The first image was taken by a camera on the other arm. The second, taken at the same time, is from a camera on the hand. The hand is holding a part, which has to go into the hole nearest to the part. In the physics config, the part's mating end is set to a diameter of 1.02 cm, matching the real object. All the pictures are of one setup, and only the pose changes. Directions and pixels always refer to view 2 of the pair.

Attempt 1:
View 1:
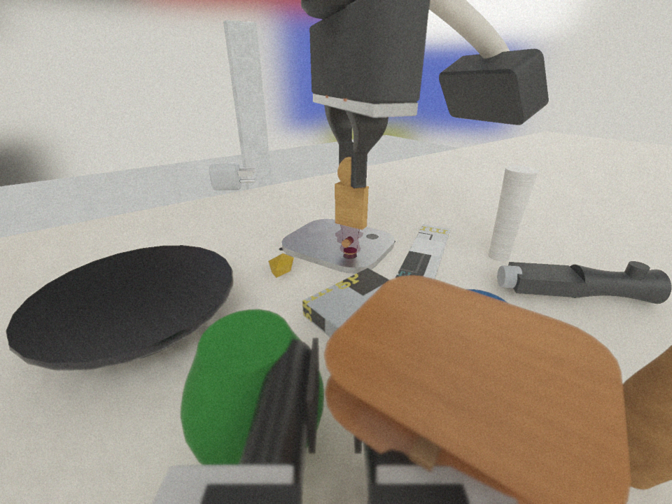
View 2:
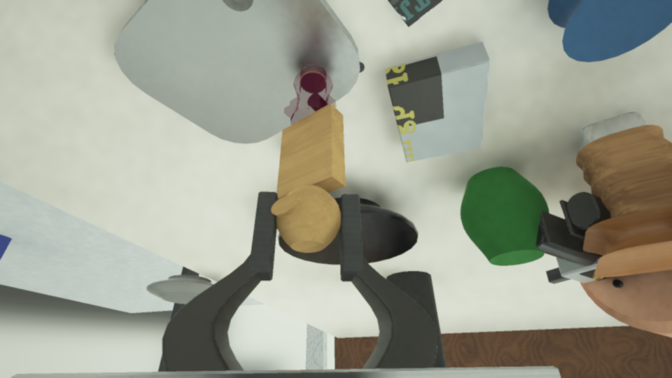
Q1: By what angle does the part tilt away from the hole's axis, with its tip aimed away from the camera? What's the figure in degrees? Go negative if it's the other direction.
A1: 0
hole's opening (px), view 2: [313, 75]
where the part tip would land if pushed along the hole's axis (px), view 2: [313, 75]

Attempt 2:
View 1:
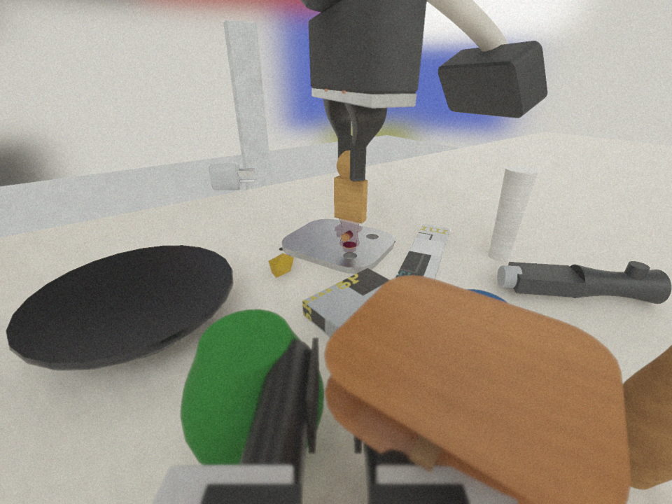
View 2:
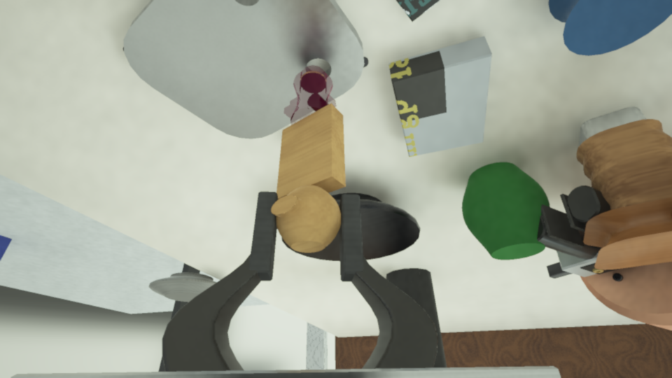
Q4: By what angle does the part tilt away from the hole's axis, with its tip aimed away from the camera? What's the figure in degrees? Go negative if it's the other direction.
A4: 0
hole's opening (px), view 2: [318, 69]
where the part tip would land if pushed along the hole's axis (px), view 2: [313, 69]

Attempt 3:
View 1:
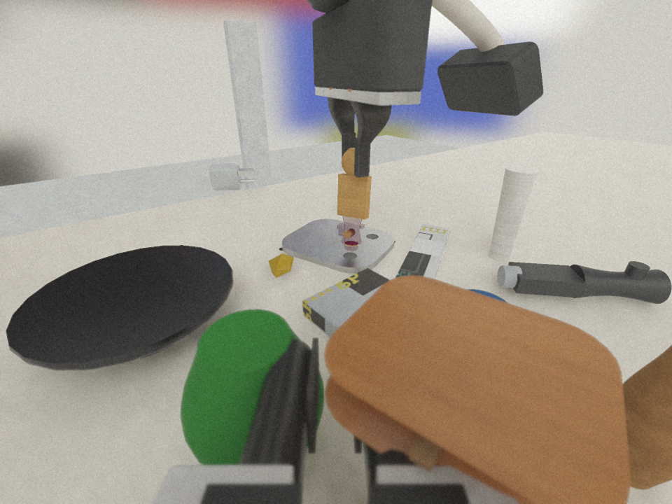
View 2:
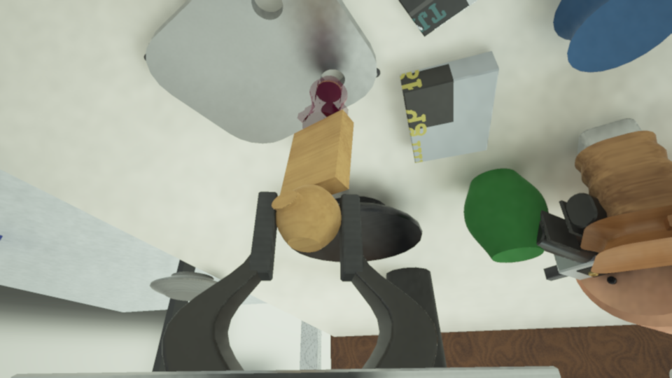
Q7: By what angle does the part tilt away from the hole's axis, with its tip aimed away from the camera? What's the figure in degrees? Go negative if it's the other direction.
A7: 5
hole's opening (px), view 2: [332, 79]
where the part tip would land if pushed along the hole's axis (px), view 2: [329, 77]

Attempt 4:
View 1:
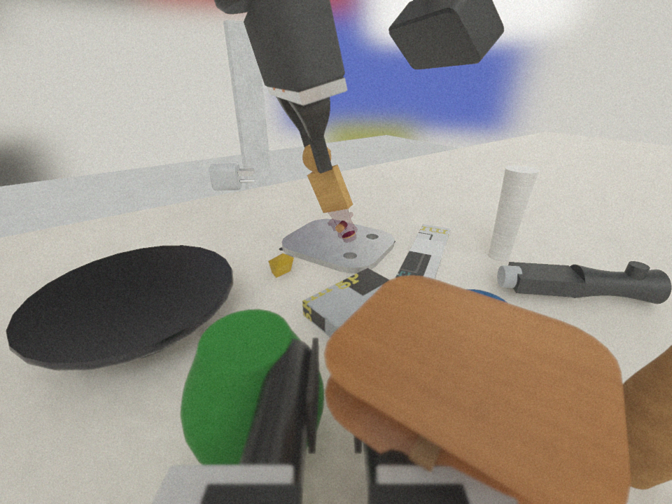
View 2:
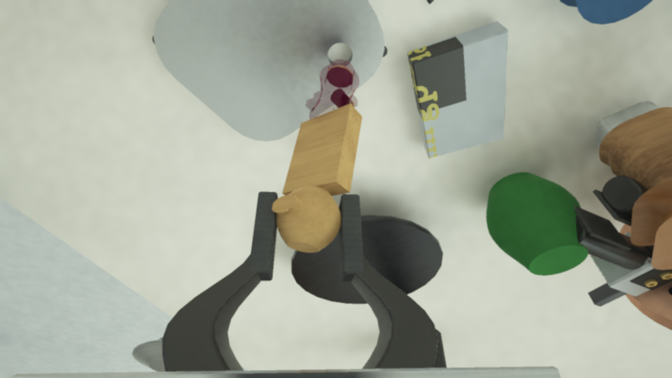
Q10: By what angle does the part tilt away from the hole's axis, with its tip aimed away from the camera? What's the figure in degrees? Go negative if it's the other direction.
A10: -17
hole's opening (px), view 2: [340, 55]
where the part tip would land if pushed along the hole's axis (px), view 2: [340, 55]
